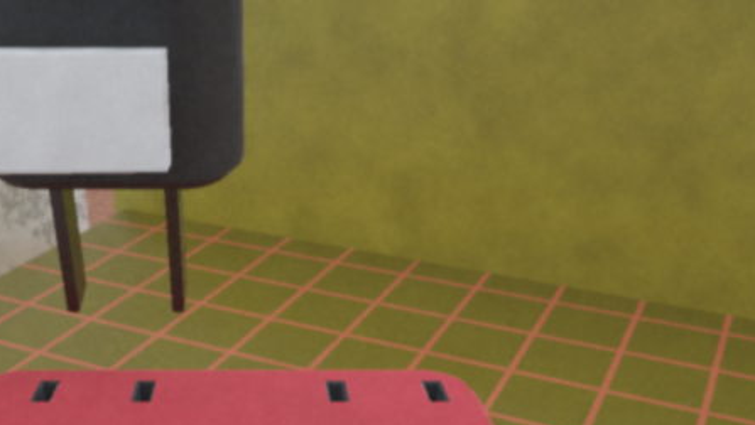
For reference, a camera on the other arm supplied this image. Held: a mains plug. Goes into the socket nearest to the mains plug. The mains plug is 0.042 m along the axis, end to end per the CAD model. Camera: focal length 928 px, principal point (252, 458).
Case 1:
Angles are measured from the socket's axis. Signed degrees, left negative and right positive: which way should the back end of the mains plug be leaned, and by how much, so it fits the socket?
+2.3°

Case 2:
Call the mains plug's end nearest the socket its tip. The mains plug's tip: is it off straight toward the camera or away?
Away, by 14.8°.

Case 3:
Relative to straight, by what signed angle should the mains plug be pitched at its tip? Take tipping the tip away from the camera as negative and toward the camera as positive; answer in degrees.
+14.8°

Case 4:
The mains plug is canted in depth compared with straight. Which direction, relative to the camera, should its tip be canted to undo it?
Toward the camera

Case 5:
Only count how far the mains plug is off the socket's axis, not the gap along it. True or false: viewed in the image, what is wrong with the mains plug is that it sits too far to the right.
True

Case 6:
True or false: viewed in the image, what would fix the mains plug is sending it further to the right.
False

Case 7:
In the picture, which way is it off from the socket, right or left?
right
